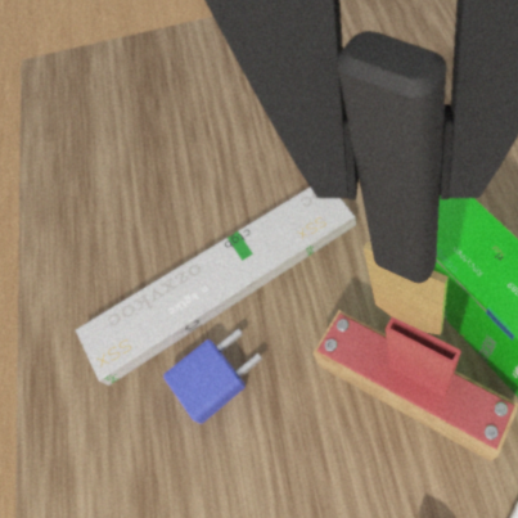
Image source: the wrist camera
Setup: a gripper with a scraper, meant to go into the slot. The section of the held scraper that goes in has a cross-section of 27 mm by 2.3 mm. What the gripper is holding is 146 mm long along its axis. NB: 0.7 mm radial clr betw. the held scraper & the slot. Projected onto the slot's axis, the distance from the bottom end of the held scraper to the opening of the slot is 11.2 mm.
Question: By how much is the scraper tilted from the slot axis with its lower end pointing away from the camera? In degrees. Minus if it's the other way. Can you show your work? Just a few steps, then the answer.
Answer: Lower end at (409, 323)
50 mm back along its center line: (405, 274)
If it were straight, that would be at (409, 273)
The difference has a component of 0.8 px nearer to the camera
At about 2.96 px/mm, that's 0.8 / 2.96 = 0.3 mm
Its back end leans asin(0.3 / 50) = 0° that way
Answer: 0
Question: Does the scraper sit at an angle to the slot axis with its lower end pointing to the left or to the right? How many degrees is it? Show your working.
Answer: Lower end at (409, 323)
50 mm back along its center line: (405, 274)
If it were straight, that would be at (409, 273)
The difference has a component of 3.9 px to the left
At about 3.18 px/mm, that's 3.9 / 3.18 = 1.2 mm
Its back end leans asin(1.2 / 50) = 1° that way, so its lower end points to the right
Answer: Right, 1 degree
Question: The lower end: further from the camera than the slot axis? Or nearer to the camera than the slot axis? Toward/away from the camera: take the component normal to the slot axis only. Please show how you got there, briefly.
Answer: Lower end at (409, 323), slot at (422, 340)
Gap along the axis ≈ 11.2 mm
Pushed straight in, it lands at (409, 331)
Its miss has a component of 7.7 px further from the camera
Scale that way ≈ 2.42 px/mm
Offset = 7.7 / 2.42 = 3.2 mm
Answer: Further
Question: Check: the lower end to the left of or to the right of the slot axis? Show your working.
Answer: Lower end at (409, 323), slot at (422, 340)
Gap along the axis ≈ 11.2 mm
Pushed straight in, it lands at (409, 331)
Its miss has a component of 14.2 px to the left
Scale that way ≈ 2.46 px/mm
Offset = 14.2 / 2.46 = 5.8 mm
Answer: Left
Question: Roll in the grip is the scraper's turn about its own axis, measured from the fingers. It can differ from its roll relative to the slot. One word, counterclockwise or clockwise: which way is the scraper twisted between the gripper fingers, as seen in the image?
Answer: clockwise
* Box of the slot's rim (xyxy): [389, 320, 456, 360]
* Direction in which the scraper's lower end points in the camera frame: [0.04, 0.49, 0.87]
